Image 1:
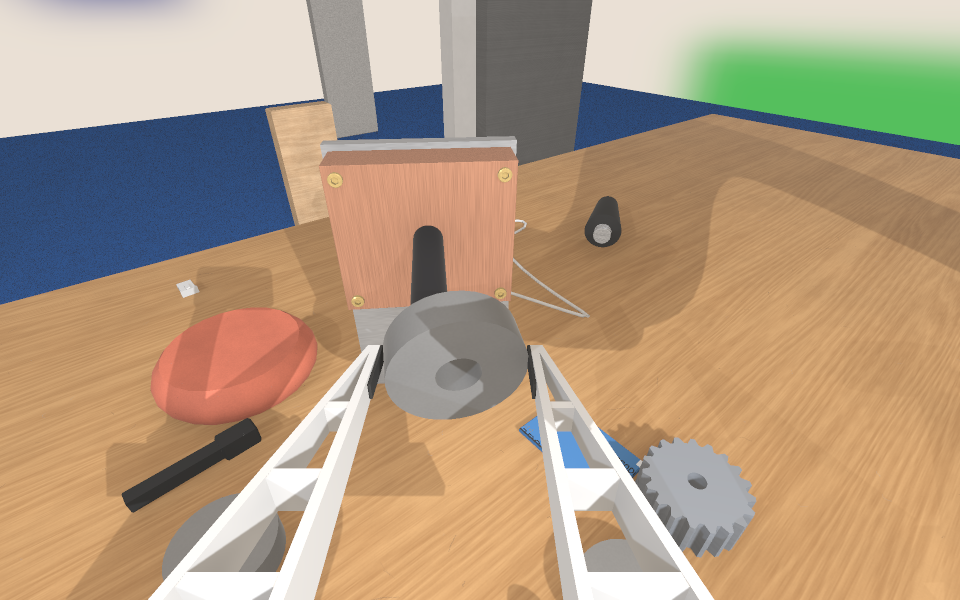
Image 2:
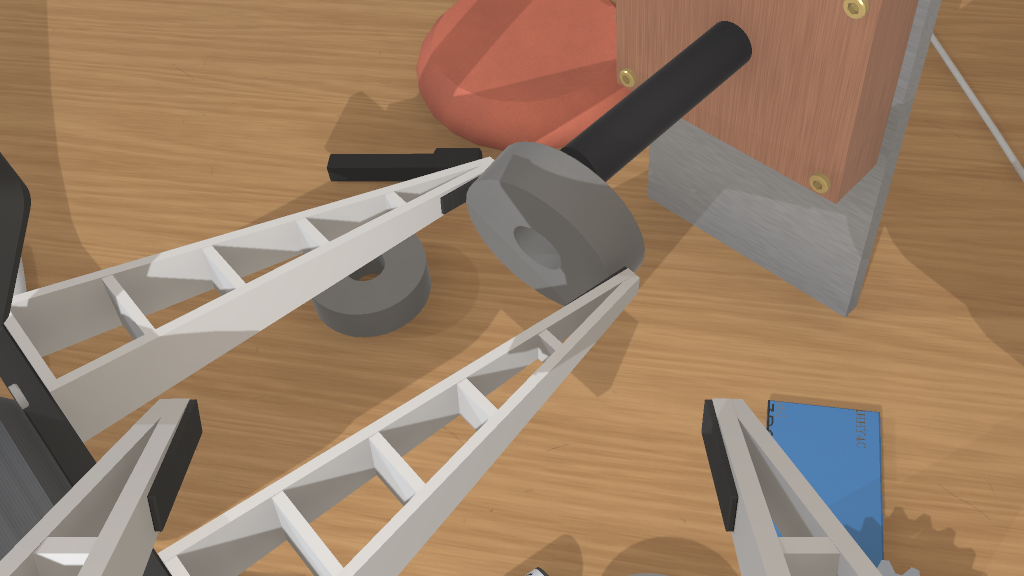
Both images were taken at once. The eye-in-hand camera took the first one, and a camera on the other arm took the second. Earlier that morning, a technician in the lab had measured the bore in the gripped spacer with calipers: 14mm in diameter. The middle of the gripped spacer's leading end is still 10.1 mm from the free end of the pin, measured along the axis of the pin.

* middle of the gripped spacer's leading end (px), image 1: (451, 343)
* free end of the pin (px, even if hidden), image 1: (429, 322)
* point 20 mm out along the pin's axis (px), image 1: (430, 363)
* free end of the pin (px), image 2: (578, 170)
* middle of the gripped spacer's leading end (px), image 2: (570, 209)
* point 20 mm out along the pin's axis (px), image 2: (521, 216)
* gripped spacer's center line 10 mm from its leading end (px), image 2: (546, 238)
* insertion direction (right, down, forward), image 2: [0.70, -0.60, 0.40]
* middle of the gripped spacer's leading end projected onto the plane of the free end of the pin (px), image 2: (599, 185)
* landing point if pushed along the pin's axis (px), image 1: (450, 323)

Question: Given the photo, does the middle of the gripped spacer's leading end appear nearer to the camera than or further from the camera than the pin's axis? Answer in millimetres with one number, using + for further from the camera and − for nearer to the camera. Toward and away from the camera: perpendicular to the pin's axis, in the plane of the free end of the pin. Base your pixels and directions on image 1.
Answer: 1

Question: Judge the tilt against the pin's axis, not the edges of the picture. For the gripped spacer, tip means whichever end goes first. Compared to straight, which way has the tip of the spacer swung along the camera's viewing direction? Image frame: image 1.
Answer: Toward the camera

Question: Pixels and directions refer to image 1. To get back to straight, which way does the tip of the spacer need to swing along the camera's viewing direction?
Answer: Away from the camera

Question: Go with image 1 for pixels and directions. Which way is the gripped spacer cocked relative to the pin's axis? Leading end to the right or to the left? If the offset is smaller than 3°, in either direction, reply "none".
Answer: left
